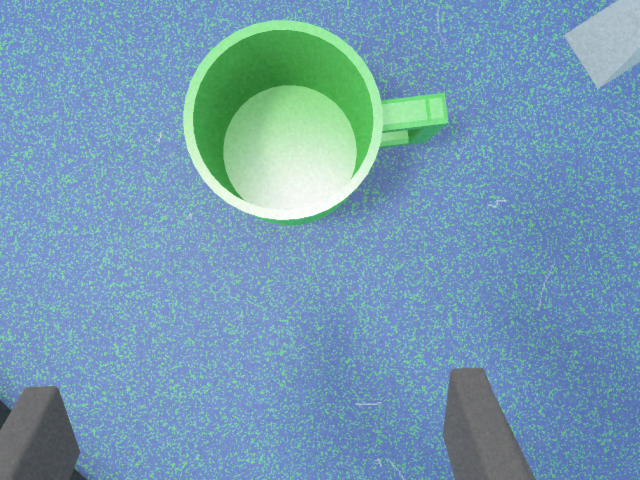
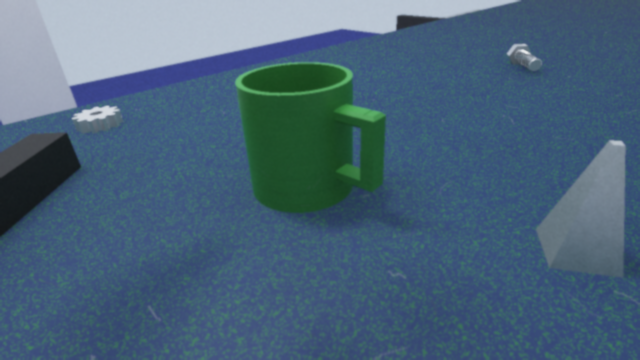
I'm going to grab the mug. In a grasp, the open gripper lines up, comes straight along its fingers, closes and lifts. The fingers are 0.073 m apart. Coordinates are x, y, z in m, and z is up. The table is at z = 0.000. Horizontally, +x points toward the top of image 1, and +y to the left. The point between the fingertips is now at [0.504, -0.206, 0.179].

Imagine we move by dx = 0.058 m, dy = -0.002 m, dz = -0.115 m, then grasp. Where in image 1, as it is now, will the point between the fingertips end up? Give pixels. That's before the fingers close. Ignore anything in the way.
[289, 179]

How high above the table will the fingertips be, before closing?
0.063 m

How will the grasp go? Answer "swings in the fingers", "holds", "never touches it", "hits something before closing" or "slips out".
holds

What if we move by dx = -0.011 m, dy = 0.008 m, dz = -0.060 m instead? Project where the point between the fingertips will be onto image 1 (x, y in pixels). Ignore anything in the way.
[250, 387]

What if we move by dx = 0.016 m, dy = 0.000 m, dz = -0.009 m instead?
[263, 324]

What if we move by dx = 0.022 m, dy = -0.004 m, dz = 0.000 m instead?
[278, 296]

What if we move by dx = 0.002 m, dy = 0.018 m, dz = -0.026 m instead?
[194, 373]
